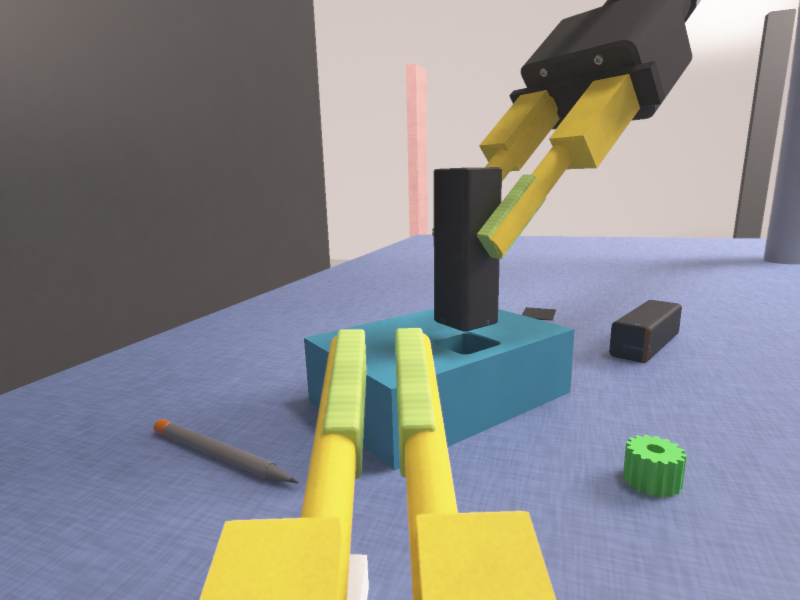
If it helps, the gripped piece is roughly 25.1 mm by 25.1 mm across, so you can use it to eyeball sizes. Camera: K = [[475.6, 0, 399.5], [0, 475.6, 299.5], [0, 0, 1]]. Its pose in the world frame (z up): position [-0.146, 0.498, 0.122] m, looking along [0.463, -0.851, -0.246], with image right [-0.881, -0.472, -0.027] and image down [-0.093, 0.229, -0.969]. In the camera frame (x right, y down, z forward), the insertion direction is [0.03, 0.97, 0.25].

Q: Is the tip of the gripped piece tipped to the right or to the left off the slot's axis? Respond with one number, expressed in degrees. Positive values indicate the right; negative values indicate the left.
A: -0.2
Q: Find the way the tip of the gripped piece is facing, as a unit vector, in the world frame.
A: [0.00, 0.00, -1.00]
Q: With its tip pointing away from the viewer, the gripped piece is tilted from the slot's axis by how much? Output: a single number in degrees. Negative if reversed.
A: 0.1
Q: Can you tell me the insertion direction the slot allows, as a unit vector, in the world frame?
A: [0.00, 0.00, -1.00]
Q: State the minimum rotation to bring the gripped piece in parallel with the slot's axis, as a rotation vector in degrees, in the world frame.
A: [0, 0, 0]
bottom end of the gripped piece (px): [465, 322]
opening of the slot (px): [465, 342]
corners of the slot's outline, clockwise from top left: [429, 341], [466, 331], [502, 343], [464, 355]
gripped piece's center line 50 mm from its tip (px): [466, 225]
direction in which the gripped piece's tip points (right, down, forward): [0.02, 0.97, 0.25]
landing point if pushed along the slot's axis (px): [465, 342]
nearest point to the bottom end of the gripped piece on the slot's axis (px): [465, 322]
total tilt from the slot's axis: 0.2°
